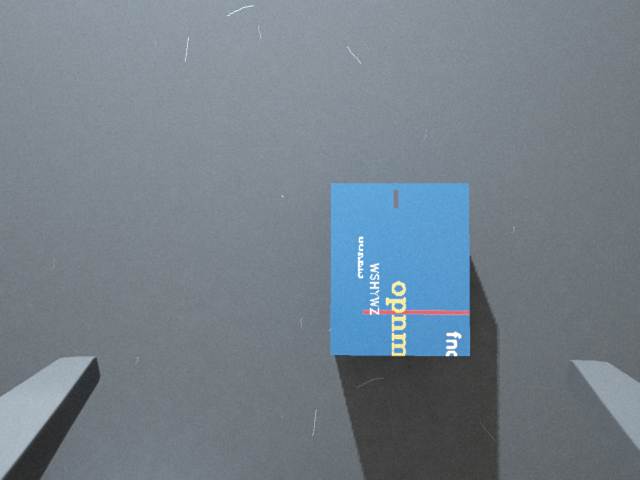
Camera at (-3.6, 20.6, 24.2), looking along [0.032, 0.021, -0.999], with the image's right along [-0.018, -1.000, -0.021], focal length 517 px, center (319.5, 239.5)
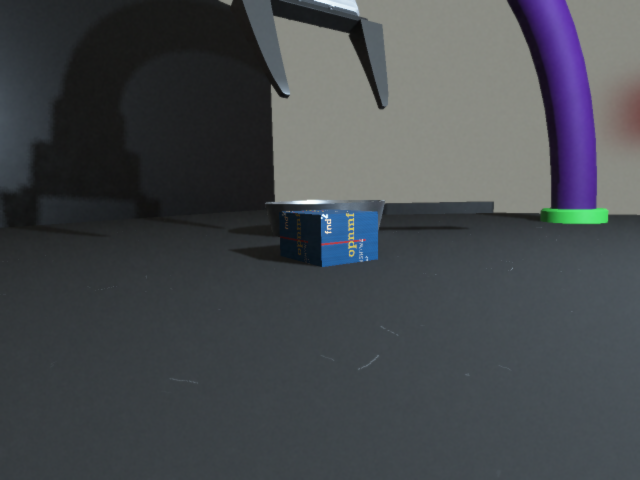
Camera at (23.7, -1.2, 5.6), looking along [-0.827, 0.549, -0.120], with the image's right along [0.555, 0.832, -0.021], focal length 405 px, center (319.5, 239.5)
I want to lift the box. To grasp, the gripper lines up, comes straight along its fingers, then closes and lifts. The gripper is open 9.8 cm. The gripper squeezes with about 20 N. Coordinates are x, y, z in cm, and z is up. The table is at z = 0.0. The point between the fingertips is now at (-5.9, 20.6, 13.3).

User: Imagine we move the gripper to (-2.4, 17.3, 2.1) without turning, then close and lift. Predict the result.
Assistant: It's held firmly, and lifts cleanly.

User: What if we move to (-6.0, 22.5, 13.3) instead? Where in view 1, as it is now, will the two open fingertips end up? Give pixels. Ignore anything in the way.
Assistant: (12, 370) and (477, 373)
